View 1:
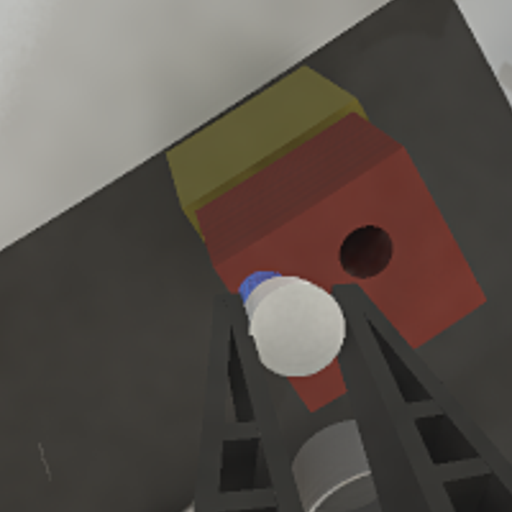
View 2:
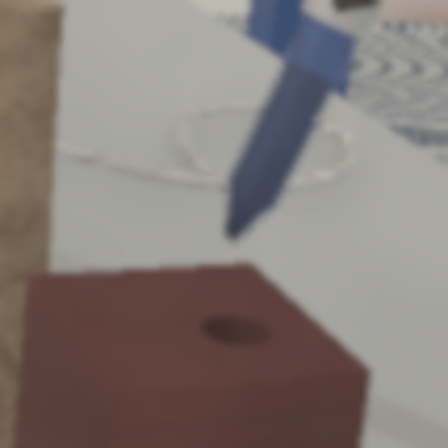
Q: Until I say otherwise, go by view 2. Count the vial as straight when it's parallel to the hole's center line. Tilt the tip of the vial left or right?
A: Right
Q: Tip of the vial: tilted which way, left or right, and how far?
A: 19° to the left
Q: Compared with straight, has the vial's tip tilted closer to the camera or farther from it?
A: Closer to the camera.
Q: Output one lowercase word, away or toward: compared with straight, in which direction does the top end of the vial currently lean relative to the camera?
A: away
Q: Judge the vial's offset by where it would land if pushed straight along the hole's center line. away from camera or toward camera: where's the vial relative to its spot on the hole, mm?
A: away from camera, 19.6 mm
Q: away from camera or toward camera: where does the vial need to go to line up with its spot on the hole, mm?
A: toward camera, 19.6 mm
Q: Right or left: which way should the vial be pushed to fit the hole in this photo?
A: It should be pushed to the right.
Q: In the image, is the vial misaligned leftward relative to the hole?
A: Yes
